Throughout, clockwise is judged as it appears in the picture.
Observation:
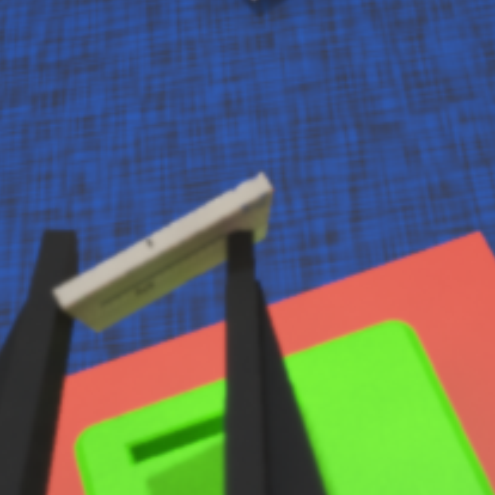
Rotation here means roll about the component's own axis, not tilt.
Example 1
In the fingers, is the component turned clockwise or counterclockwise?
counterclockwise
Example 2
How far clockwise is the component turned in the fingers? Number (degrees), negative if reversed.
-29.9
